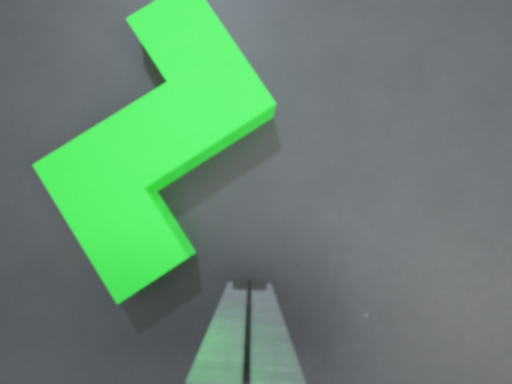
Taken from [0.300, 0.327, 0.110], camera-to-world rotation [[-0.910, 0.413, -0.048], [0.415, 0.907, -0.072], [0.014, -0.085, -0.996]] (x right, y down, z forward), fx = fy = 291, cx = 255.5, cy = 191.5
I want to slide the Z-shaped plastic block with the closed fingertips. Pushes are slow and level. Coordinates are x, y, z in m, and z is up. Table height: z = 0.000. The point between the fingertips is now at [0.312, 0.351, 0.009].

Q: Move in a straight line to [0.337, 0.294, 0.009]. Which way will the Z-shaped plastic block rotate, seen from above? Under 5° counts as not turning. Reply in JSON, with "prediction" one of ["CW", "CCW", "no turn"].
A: {"prediction": "CW"}
